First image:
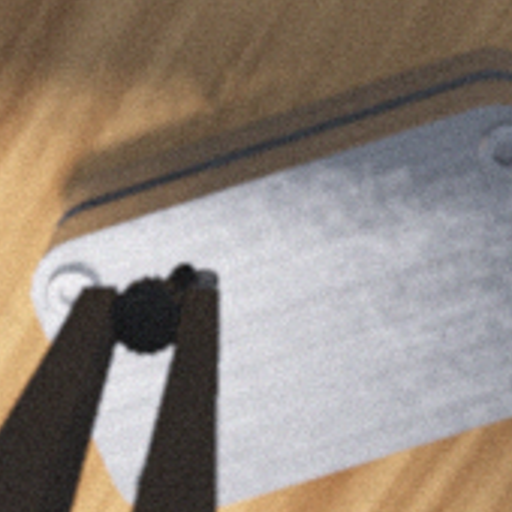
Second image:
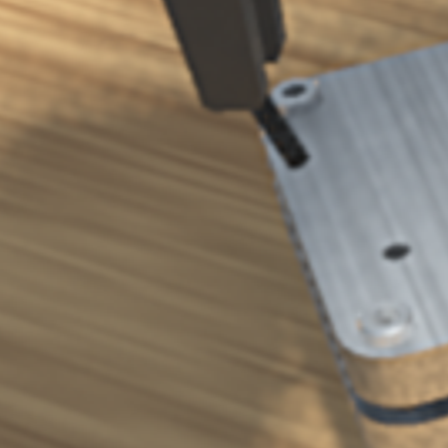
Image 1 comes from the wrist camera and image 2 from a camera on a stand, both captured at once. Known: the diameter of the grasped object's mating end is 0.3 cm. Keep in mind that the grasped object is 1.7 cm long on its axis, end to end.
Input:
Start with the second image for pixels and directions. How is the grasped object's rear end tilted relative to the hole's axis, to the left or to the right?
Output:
left
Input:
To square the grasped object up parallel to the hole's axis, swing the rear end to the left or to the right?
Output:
right
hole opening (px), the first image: (205, 280)
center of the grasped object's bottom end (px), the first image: (185, 275)
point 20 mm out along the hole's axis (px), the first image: (184, 380)
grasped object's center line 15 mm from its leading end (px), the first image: (151, 312)
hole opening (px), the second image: (396, 251)
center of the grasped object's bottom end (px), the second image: (299, 161)
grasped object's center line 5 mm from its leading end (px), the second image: (277, 129)
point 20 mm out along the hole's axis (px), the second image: (363, 108)
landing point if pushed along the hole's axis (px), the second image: (324, 259)
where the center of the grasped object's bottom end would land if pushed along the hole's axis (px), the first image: (200, 213)
